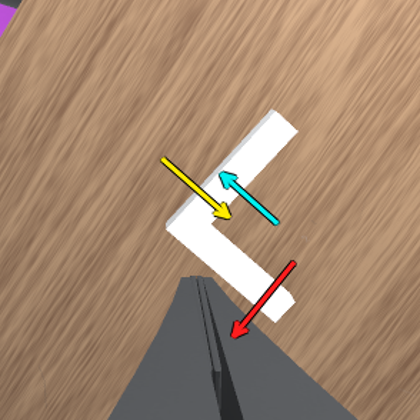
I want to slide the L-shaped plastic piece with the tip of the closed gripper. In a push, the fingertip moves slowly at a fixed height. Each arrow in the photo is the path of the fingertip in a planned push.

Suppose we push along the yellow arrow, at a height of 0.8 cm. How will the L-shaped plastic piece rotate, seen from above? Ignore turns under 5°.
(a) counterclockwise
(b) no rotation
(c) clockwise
b
